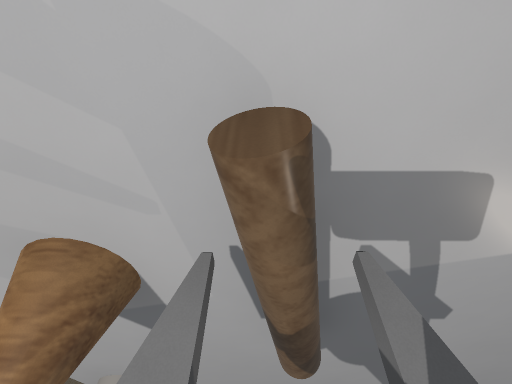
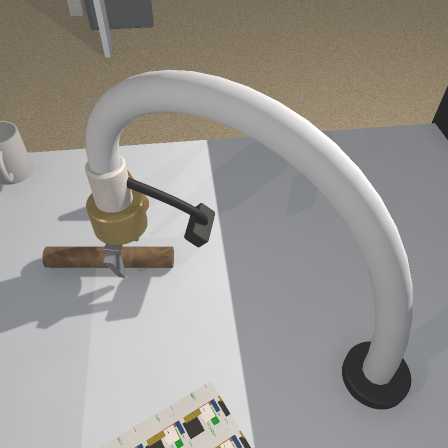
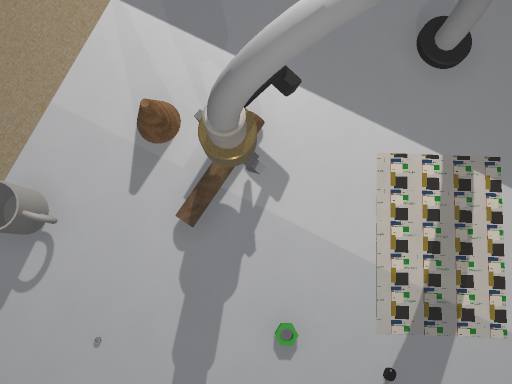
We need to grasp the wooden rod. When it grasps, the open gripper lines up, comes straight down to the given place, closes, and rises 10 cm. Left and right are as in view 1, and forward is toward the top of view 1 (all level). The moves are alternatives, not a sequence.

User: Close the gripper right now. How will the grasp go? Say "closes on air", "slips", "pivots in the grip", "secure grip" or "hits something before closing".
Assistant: secure grip

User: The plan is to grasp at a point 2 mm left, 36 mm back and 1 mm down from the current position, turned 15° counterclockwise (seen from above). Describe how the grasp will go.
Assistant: It's held firmly, and lifts cleanly.

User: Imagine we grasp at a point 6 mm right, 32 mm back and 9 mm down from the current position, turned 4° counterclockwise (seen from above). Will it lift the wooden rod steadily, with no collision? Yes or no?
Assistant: Yes

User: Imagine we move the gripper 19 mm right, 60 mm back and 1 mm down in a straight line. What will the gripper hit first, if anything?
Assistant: Nothing

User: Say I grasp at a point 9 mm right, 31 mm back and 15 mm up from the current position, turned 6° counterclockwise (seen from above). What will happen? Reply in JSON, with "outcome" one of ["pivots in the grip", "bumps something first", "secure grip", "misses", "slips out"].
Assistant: {"outcome": "slips out"}

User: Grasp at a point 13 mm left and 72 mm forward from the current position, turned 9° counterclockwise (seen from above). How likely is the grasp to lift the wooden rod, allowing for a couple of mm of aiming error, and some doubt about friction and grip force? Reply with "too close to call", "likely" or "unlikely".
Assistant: likely

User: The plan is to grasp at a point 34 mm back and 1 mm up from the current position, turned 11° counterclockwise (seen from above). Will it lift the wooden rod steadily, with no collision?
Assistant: Yes.

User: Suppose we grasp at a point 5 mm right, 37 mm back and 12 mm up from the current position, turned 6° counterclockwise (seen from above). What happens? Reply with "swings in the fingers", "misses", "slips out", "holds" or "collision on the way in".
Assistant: slips out

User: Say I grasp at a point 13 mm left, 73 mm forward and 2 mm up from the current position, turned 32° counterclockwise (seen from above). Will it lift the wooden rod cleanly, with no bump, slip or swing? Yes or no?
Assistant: No

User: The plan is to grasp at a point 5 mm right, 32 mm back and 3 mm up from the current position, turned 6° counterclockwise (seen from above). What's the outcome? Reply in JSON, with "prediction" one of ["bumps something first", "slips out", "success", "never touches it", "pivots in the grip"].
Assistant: {"prediction": "success"}
